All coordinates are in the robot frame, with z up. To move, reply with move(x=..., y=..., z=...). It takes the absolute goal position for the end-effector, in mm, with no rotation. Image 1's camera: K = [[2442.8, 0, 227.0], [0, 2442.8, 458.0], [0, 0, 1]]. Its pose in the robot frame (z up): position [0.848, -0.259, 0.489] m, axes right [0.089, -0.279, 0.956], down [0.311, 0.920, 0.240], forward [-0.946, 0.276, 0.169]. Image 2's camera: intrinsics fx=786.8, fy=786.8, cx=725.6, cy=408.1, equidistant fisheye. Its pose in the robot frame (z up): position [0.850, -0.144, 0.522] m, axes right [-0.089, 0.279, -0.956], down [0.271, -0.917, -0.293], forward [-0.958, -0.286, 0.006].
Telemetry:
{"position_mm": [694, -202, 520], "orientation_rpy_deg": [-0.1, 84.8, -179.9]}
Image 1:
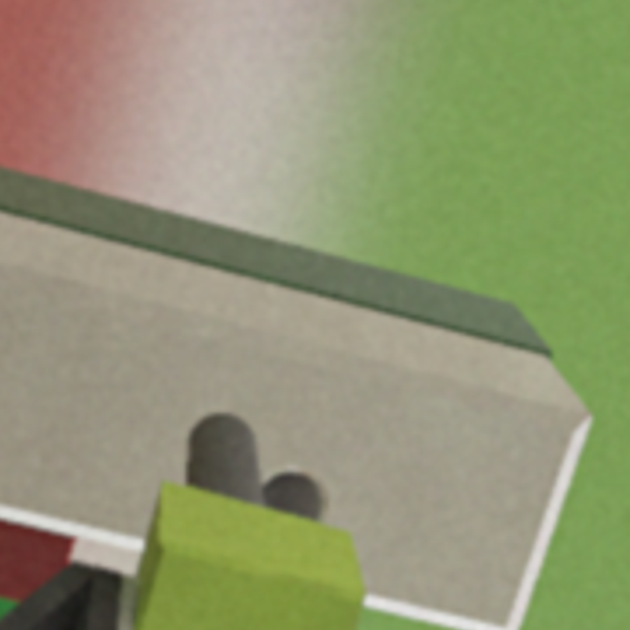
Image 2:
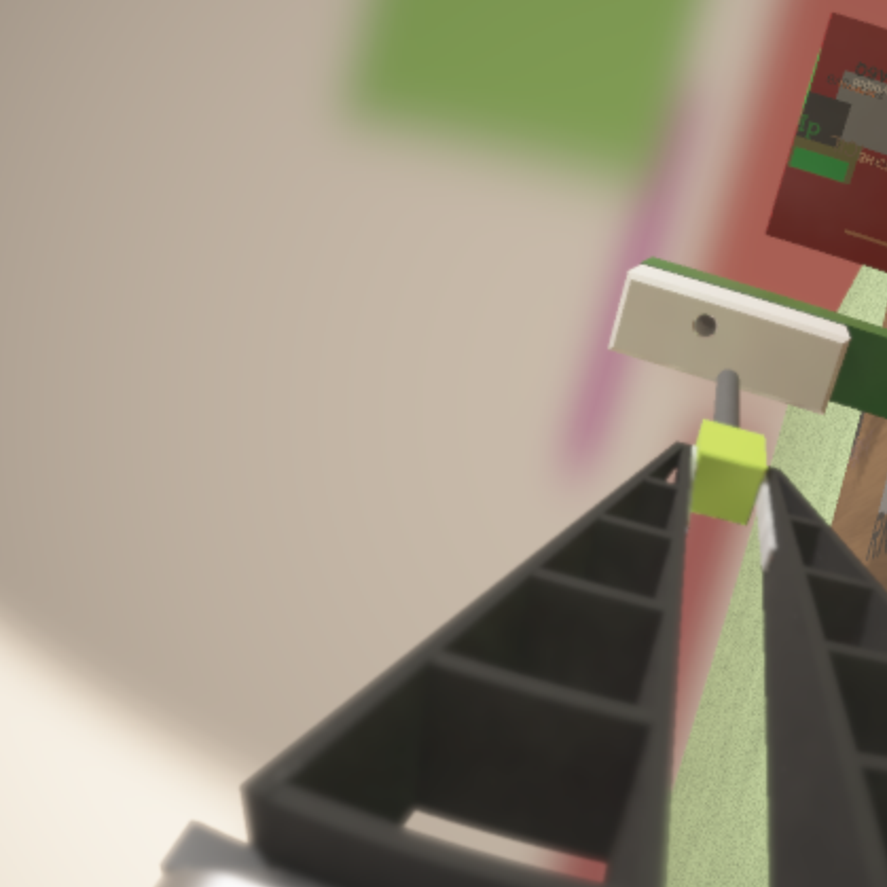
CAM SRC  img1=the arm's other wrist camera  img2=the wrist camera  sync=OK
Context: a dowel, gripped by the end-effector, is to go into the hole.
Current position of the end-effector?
[694, -202, 520]
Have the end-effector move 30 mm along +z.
move(x=694, y=-202, z=550)
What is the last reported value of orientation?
[-0.1, 84.8, -179.9]
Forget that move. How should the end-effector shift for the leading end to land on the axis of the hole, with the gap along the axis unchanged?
move(x=694, y=-193, z=531)
